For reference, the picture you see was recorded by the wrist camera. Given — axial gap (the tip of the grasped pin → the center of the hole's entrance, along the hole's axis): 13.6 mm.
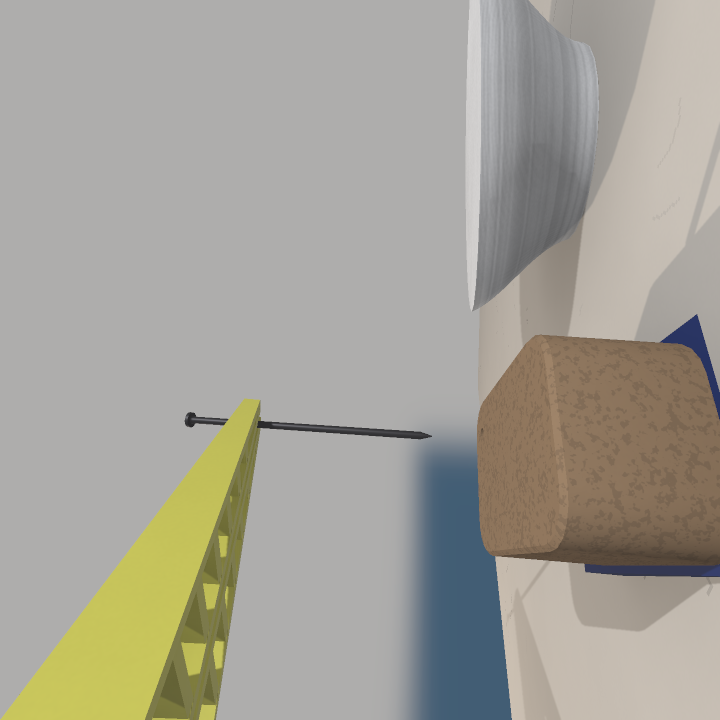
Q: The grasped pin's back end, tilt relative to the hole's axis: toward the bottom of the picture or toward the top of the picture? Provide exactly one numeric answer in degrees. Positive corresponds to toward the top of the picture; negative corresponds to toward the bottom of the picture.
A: 0
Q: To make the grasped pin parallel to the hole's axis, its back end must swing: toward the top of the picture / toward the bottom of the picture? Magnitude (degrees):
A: 0°
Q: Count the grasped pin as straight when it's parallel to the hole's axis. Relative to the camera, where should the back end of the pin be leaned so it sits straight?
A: Toward the camera
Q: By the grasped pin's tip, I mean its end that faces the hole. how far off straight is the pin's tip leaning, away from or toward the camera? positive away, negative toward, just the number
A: -11°
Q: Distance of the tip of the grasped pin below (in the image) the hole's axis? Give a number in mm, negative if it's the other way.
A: 2
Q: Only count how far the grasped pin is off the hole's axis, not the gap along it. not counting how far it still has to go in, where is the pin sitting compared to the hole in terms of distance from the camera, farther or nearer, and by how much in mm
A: farther, 2 mm
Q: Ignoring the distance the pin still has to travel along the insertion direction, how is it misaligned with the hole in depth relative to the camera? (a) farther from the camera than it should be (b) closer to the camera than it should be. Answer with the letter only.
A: a
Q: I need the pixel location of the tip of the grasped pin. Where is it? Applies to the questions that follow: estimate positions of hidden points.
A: (432, 436)
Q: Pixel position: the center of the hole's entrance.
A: (482, 434)
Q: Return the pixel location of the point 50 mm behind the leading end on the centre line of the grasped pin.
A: (268, 425)
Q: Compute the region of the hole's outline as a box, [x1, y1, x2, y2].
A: [480, 428, 483, 440]
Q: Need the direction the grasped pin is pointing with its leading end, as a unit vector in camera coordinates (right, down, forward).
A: [0.98, 0.03, -0.22]
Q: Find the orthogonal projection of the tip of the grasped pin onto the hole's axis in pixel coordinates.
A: (433, 430)
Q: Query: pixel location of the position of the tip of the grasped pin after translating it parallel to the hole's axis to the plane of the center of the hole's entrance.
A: (480, 439)
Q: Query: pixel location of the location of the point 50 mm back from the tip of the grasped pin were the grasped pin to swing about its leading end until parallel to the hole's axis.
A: (258, 423)
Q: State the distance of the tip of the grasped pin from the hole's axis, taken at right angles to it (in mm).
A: 2 mm
